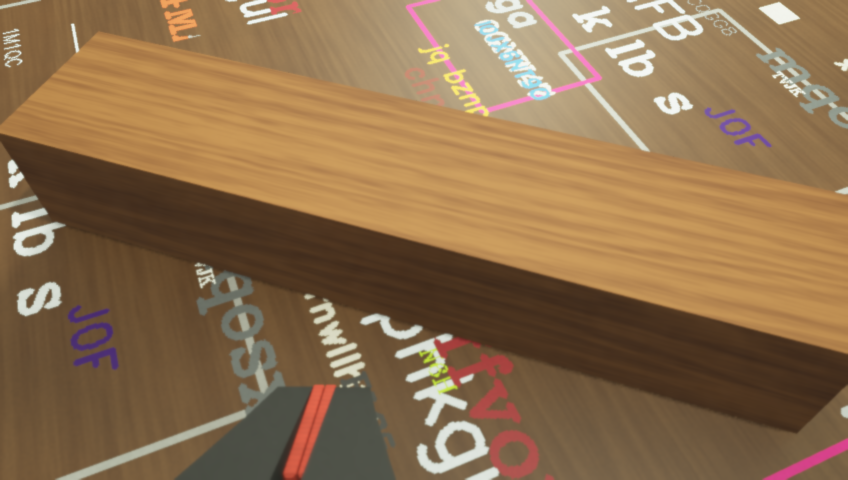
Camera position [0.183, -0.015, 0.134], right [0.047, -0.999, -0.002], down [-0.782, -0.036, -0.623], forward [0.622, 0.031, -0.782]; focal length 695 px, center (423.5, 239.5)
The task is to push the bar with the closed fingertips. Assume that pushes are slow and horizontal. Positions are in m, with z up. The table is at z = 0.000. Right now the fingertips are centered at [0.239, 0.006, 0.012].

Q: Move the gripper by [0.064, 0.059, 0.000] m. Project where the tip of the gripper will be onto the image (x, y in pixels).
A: [122, 158]

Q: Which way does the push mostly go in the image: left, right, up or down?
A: up

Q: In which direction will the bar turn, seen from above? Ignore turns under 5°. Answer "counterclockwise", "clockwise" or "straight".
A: clockwise

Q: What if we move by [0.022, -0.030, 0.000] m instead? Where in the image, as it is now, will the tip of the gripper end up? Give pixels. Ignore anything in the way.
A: [485, 315]
